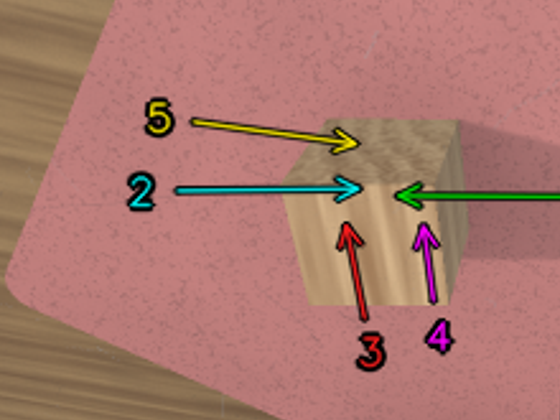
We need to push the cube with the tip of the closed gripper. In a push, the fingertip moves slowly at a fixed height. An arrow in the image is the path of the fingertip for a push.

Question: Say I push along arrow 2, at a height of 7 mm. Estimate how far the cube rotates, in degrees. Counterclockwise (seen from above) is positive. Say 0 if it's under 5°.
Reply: 0
